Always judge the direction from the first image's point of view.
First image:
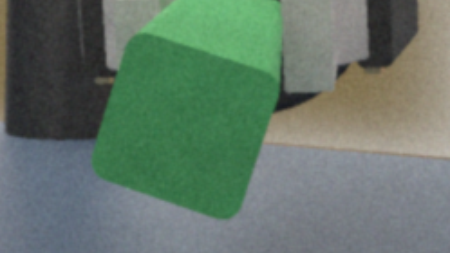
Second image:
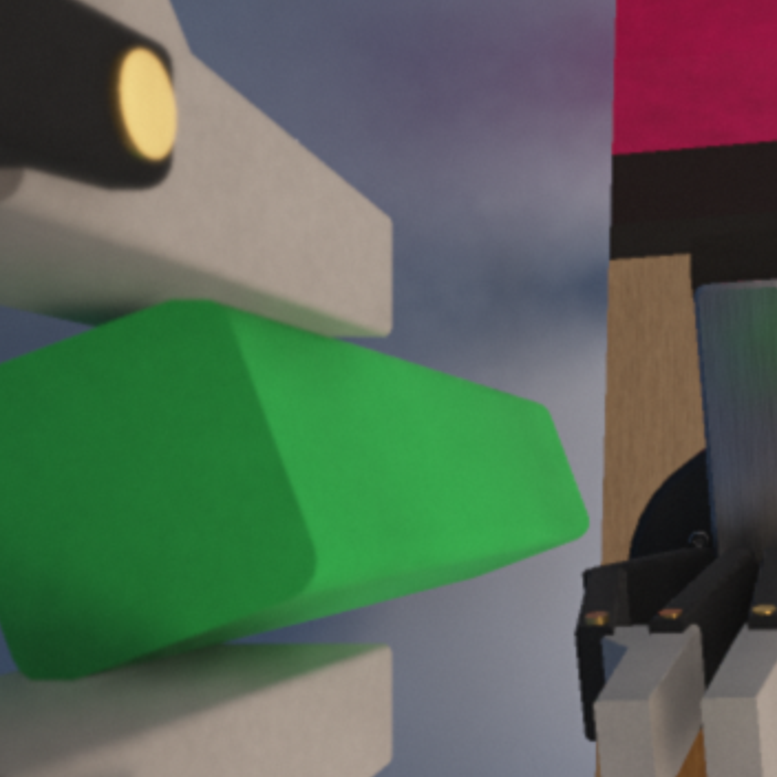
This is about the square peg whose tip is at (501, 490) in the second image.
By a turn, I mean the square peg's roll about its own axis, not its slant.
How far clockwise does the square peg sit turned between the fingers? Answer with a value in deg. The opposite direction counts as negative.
21

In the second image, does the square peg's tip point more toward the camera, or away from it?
Away

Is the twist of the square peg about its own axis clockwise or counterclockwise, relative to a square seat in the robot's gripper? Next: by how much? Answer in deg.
21 deg clockwise
